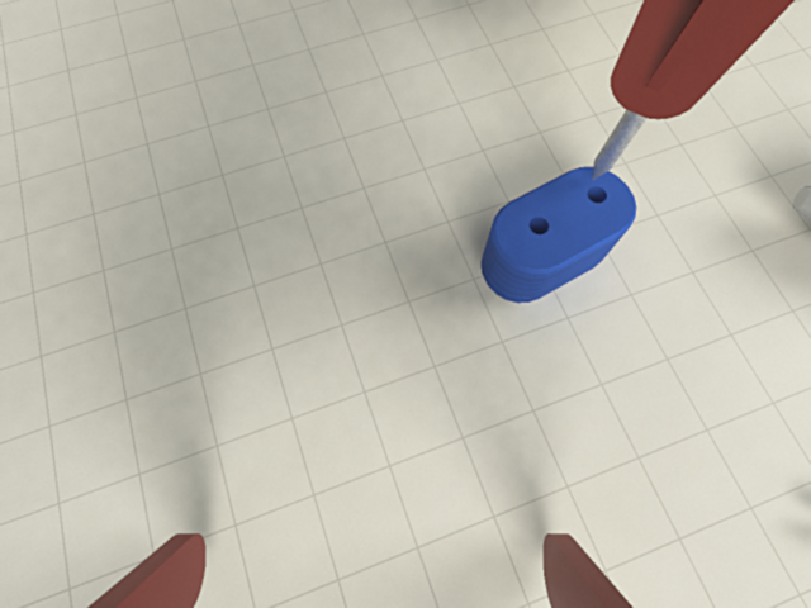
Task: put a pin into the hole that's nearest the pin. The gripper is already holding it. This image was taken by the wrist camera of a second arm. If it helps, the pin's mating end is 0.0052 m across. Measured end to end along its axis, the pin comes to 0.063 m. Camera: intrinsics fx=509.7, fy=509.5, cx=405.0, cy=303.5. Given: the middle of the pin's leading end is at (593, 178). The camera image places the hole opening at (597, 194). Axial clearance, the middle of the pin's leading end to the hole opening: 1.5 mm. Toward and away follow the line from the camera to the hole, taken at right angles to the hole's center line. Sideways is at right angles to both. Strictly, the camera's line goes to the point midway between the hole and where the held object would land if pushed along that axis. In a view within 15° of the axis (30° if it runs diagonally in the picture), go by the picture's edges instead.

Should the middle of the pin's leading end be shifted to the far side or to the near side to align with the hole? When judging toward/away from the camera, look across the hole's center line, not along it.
Near side
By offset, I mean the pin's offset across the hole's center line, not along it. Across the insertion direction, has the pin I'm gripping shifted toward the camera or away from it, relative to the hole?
It has shifted away from the camera.
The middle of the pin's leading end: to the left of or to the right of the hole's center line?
Left
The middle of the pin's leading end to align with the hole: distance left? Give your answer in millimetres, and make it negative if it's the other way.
-3.4
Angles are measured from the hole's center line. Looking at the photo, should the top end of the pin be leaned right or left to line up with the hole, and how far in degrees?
Left, 2°
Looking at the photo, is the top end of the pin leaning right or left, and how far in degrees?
Right, 2°
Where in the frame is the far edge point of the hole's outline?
(601, 187)
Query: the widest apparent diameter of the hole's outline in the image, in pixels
20
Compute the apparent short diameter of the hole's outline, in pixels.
16
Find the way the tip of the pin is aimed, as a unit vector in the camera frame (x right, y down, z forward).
[-0.02, 0.31, 0.95]
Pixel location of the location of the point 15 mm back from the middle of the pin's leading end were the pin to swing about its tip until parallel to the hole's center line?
(612, 145)
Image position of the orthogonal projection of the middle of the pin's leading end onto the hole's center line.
(598, 192)
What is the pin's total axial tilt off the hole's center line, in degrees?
3
